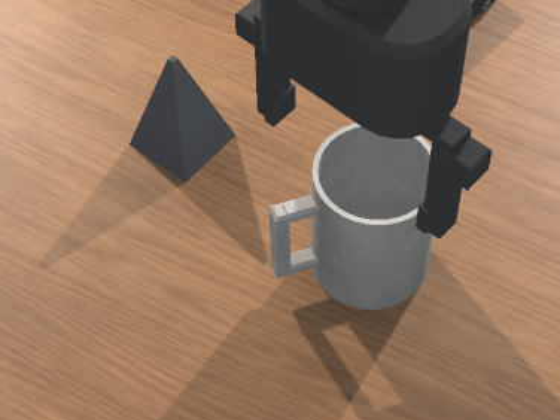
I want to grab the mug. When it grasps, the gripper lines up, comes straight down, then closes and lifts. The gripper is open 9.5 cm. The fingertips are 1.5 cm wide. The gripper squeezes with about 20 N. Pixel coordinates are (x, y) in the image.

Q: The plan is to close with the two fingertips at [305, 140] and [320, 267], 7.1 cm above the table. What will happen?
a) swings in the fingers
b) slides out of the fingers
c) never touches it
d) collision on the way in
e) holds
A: e
